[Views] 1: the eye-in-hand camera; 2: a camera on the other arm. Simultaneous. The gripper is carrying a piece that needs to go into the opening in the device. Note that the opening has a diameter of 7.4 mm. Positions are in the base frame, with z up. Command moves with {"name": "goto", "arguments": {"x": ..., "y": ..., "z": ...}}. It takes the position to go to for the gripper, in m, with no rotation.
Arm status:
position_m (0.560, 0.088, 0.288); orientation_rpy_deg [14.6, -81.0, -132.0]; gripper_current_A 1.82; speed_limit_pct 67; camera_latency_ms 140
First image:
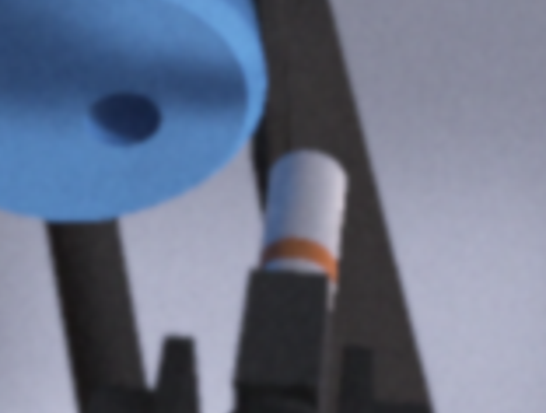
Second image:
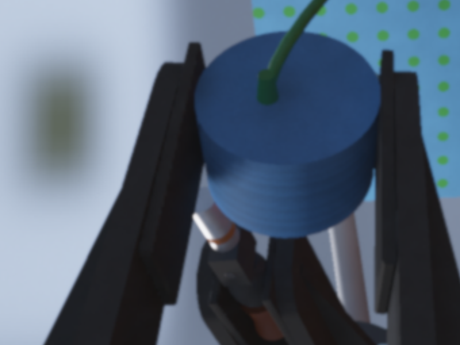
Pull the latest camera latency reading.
140 ms
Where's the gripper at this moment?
(0.560, 0.088, 0.288)
